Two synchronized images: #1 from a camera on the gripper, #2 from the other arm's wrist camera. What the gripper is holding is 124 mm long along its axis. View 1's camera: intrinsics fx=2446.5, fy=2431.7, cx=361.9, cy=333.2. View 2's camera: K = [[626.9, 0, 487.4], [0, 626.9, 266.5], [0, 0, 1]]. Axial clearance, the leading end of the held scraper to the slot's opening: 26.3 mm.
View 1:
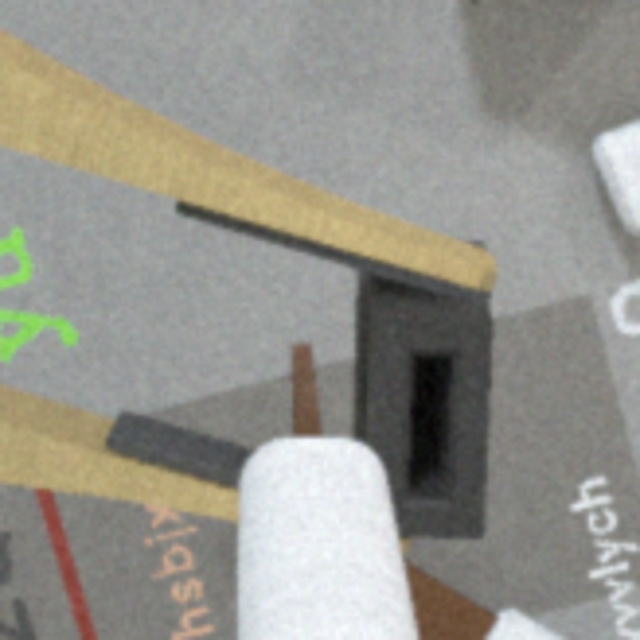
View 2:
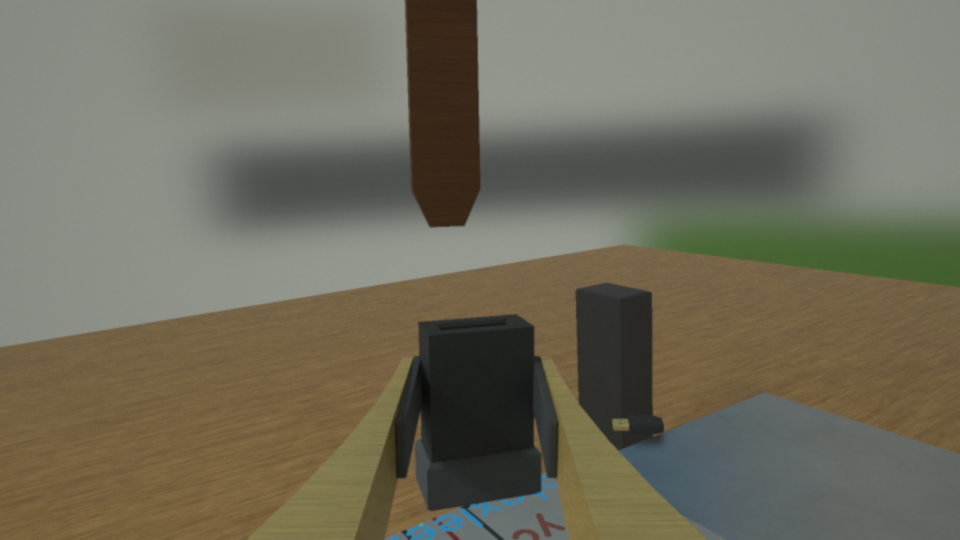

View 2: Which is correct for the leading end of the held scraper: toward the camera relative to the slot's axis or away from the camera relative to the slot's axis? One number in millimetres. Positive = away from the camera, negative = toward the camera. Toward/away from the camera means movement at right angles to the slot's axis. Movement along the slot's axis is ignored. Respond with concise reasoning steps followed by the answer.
View 2: tip at [447, 226], slot at [475, 324]
View 1: tip at [300, 396], slot at [430, 429]
Let g be the gap along the axis, d the offset away from view 2's camera, and s the offset to the right in view 2
s ≈ -6.2 mm
In view 2 it looks 21.2 mm out along the axis: 0.97 g + 0.25 d + 0.01 s = 21.2
In view 1 it looks -12.9 mm across the axis (right is positive): 0.91 d - 0.42 s = -12.9
Solving: g = 26.3 mm, d = -17.0 mm
=> -17.0

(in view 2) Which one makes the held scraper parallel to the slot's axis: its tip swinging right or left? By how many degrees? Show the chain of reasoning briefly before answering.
Tip at [447, 226]
30 mm back along its center line: [443, 84]
If it were straight, that would be at [444, 83]
The difference has a component of 1.1 px left
At about 4.77 px/mm, that's 1.1 / 4.77 = 0.2 mm
Its rear end leans asin(0.2 / 30) = 0° that way
=> 0°

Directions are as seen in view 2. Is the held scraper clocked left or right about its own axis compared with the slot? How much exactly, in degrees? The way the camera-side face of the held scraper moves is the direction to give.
right, 1°

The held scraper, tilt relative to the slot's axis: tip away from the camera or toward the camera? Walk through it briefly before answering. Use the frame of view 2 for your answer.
Tip at [447, 226]
30 mm back along its center line: [443, 84]
If it were straight, that would be at [444, 83]
The difference has a component of 0.6 px away from the camera
At about 0.62 px/mm, that's 0.6 / 0.62 = 1.0 mm
Its rear end leans asin(1.0 / 30) = 2° that way, so its tip points toward the camera
=> toward
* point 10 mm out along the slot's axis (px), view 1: [433, 452]
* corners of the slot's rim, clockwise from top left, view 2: [439, 324], [505, 319], [511, 323], [443, 329]
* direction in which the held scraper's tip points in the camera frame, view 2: [0.02, 0.99, 0.13]
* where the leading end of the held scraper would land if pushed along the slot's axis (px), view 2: [449, 343]
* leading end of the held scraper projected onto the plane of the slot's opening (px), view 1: [302, 341]
